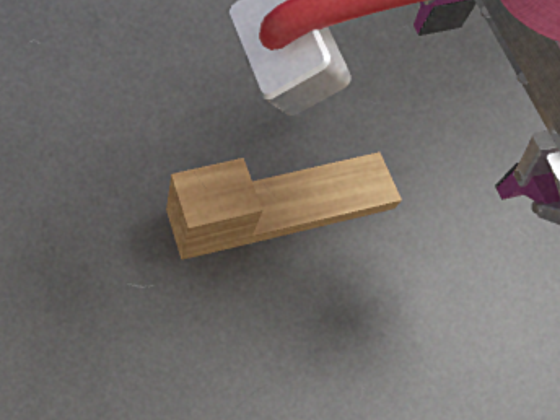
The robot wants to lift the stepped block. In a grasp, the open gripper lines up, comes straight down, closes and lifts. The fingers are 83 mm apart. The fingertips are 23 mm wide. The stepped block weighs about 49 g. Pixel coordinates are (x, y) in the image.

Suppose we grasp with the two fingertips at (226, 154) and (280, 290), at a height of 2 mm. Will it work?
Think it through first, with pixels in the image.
Way in: clear.
The fingers overlap it by 42 mm from their tips.
Width at the pads: 33 mm
Once gripped, the pads press on it about 15° from head-on.
Weight: about 49 g
Center of mass: (251, 205), 2 mm horizontally from the middle of where it's gripped
The pads can hold that.
Answer: Yes
